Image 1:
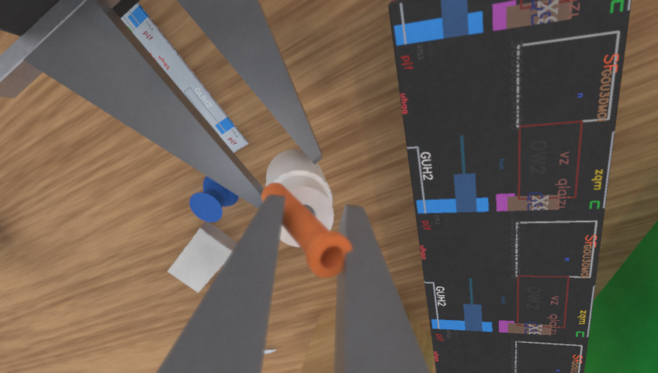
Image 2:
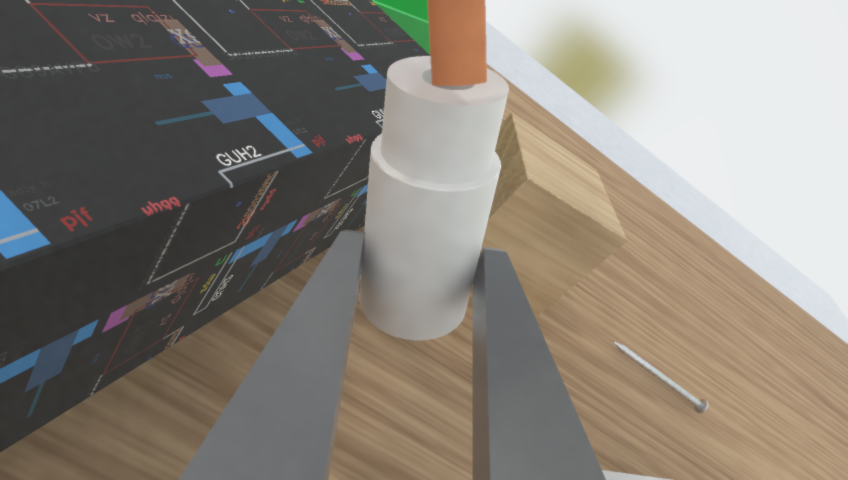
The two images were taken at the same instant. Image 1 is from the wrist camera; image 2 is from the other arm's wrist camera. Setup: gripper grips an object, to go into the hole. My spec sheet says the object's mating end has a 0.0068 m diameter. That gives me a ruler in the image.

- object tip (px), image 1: (274, 194)
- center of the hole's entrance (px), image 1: (302, 217)
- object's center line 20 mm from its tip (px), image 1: (305, 228)
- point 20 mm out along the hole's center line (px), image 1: (308, 248)
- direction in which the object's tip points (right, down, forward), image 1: [-0.44, -0.34, 0.83]
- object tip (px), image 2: (459, 82)
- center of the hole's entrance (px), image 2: (448, 78)
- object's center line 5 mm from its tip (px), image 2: (457, 39)
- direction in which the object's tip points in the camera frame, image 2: [0.06, 0.94, 0.35]
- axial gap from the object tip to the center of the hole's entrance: 4 mm
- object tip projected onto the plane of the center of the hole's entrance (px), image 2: (454, 112)
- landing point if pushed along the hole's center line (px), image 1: (274, 190)
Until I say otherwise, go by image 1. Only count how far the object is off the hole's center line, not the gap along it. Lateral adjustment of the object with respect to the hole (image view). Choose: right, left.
Right
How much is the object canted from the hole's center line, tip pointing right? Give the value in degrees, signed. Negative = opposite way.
-18
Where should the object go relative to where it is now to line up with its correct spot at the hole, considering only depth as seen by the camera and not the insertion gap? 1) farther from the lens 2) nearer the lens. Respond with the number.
1
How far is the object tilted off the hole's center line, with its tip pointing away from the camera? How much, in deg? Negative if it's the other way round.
-8
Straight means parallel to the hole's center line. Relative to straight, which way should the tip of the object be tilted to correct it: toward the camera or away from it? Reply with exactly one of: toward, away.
away
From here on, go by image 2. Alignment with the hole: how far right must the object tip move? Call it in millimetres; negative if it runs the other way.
-1
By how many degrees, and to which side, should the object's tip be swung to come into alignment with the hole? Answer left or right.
12 degrees, left
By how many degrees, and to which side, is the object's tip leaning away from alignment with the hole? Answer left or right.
12 degrees, right
